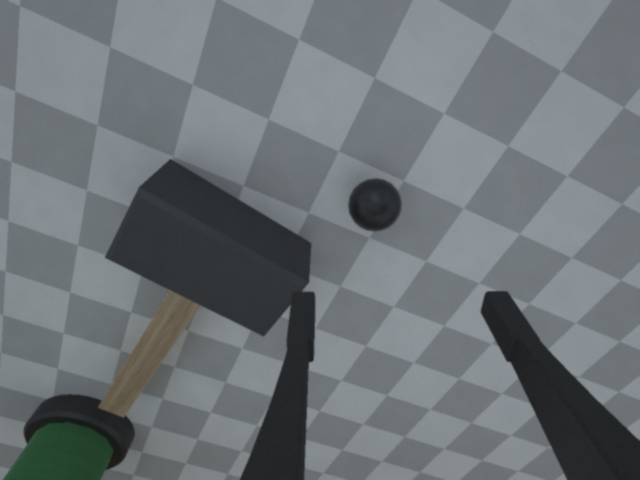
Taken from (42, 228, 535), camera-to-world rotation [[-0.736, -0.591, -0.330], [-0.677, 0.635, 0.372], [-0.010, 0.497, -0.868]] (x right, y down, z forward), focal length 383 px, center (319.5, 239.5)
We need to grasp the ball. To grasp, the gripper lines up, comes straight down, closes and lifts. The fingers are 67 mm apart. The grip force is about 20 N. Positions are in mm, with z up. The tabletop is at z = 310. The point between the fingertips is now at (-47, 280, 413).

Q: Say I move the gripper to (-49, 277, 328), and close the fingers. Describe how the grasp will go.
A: It's held firmly, and lifts cleanly.
